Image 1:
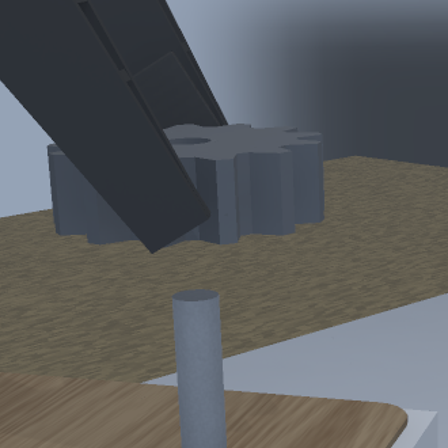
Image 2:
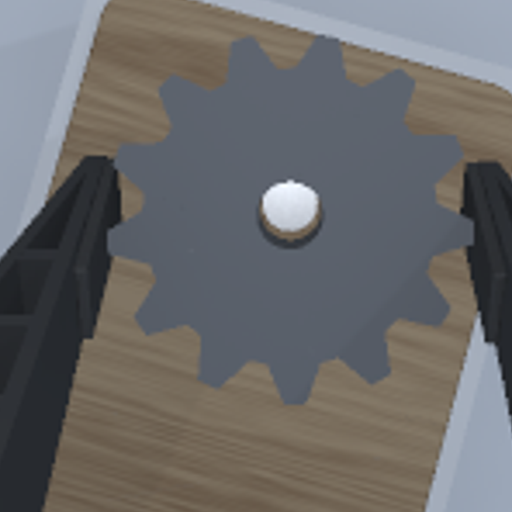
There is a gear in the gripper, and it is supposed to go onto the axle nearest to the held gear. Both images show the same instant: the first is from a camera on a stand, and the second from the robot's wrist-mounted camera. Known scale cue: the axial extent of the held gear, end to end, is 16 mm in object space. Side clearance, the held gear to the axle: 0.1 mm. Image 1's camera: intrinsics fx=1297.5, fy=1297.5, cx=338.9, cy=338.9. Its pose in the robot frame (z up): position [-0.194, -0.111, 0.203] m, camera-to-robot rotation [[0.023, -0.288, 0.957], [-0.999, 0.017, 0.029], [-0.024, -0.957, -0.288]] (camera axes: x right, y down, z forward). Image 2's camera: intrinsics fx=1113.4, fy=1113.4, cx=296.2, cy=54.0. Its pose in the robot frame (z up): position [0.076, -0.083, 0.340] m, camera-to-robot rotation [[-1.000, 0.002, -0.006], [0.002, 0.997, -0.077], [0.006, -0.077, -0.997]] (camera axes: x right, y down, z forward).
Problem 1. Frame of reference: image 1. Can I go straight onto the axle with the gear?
Yes. It's lined up and straight, so push it straight on.
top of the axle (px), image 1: (195, 295)
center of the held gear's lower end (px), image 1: (190, 218)
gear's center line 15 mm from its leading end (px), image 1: (186, 147)
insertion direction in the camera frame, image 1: [0.02, 0.96, 0.29]
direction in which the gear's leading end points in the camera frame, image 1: [0.03, 0.96, 0.28]
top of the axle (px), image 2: (290, 203)
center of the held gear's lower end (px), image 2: (290, 209)
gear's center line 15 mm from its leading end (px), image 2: (290, 215)
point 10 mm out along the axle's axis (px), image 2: (290, 206)
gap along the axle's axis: 17 mm
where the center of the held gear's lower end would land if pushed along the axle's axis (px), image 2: (290, 203)
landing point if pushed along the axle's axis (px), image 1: (195, 295)
